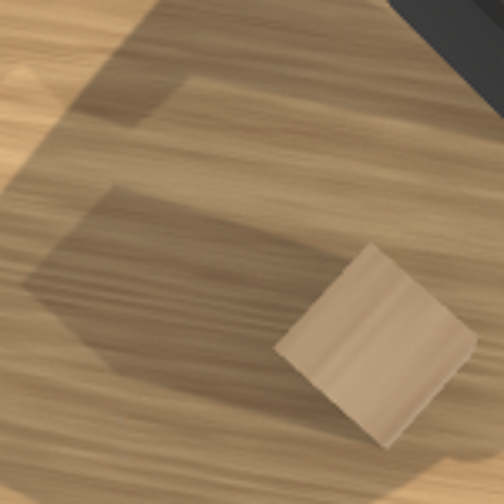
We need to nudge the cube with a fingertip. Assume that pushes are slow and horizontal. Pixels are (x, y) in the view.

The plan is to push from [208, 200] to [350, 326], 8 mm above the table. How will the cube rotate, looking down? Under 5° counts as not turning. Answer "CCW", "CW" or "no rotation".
no rotation
